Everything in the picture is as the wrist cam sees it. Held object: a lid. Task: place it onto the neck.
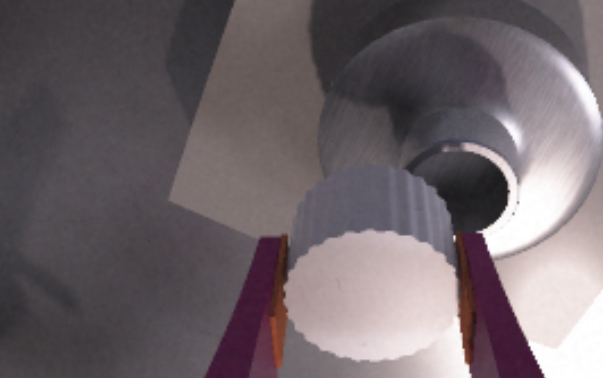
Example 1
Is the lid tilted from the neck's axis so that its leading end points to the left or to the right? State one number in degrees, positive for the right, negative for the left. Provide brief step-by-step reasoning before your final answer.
Leading end at x=372, y=231
20 mm back along its center line: x=372, y=295
If it were straight, that would be at x=359, y=294
The difference has a component of 13.4 px to the right
At about 5.43 px/mm, that's 13.4 / 5.43 = 2.5 mm
Its tail end leans asin(2.5 / 20) = 7° that way, so its leading end points to the left
=> -7
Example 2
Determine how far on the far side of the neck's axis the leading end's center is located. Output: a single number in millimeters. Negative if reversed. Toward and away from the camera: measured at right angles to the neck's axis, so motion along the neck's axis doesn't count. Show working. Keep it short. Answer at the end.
Leading end at x=372, y=231, neck at x=458, y=194
Gap along the axis ≈ 12.9 mm
Pushed straight on, it lands at x=379, y=197
Its miss has a component of 11.9 px further from the camera
Scale that way ≈ 3.78 px/mm
Offset = 11.9 / 3.78 = 3.1 mm
=> 3.1
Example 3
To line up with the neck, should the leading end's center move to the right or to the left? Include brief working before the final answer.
Leading end at x=372, y=231, neck at x=458, y=194
Gap along the axis ≈ 12.9 mm
Pushed straight on, it lands at x=379, y=197
Its miss has a component of 78.1 px to the left
Scale that way ≈ 4.59 px/mm
Offset = 78.1 / 4.59 = 17.0 mm
=> Right
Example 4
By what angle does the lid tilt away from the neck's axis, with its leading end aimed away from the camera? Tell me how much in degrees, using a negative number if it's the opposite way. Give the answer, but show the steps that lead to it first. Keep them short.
If it were straight, the lid would be seen about 37° from end-on
It's seen about 37° from end-on
Its tail end leans 37 - 37 = 0°
=> 0
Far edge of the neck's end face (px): x=450, y=241
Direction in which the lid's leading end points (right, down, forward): [0.00, -0.38, 0.93]
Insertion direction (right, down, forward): [0.13, -0.37, 0.92]
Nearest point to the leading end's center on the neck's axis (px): x=456, y=229
